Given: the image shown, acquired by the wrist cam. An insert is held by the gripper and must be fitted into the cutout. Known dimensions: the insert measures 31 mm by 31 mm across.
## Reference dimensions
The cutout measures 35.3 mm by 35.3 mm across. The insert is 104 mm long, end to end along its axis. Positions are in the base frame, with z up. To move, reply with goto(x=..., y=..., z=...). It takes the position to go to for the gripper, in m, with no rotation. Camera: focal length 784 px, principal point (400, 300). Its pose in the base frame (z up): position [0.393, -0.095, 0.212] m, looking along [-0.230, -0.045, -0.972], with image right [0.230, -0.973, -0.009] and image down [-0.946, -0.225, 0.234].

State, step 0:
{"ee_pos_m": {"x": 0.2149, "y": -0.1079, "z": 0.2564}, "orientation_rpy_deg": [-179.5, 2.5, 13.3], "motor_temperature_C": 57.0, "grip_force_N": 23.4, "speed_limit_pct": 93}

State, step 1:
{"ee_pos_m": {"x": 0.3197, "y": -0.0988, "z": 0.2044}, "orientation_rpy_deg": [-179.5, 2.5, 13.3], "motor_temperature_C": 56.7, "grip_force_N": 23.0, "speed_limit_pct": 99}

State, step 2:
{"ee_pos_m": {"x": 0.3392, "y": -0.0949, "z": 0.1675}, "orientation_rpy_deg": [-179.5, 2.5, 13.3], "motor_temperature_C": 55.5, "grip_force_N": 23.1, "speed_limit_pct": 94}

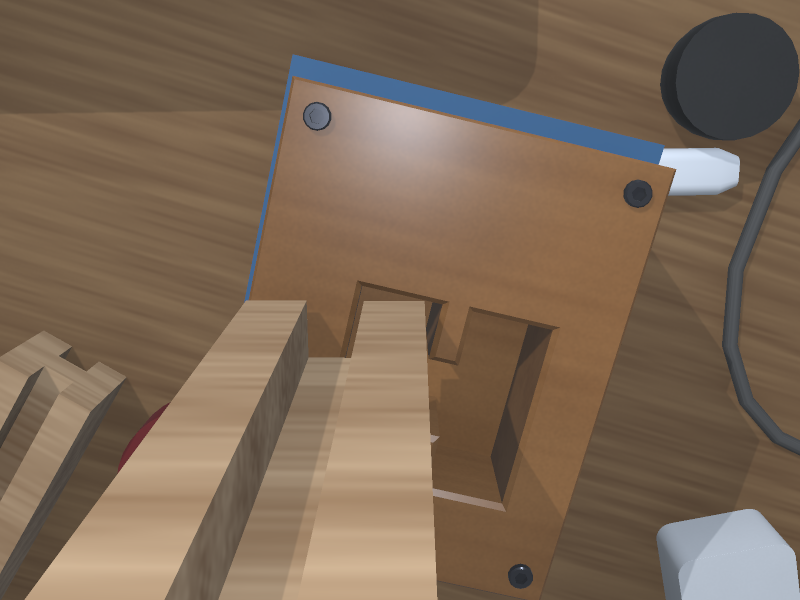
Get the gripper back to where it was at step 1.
goto(x=0.3197, y=-0.0988, z=0.2044)
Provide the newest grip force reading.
23.1 N
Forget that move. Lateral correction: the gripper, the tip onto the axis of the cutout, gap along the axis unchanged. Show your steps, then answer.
Now at {"x": 0.3392, "y": -0.0949, "z": 0.1675}
Move by {"x": 0.0001, "y": -0.0180, "z": 0.0000}
x: 0.3392 + 0.0001 = 0.3393
y: -0.0949 - 0.0180 = -0.1129
z: 0.1675 + 0.0000 = 0.1675
Final answer: goto(x=0.3393, y=-0.1129, z=0.1675)
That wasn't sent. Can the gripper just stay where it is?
goto(x=0.3392, y=-0.0949, z=0.1675)
